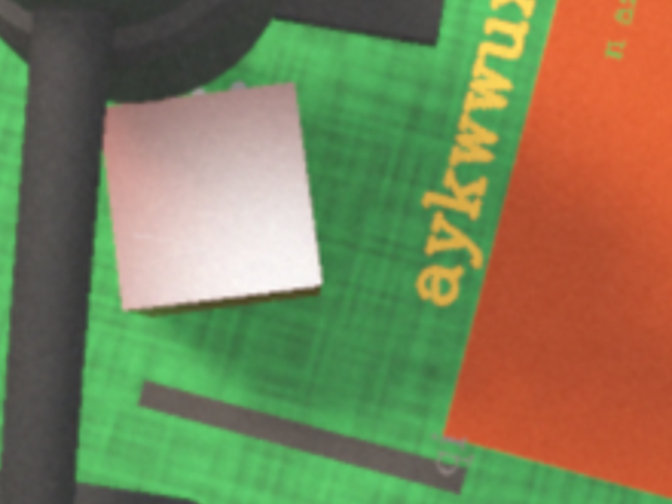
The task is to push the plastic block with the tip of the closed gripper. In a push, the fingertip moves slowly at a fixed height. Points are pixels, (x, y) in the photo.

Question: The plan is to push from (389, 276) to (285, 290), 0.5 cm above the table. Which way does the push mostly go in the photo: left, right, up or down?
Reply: left

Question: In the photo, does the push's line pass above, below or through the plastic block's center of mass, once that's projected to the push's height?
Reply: Below it

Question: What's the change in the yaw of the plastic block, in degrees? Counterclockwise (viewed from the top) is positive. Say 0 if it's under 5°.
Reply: -25
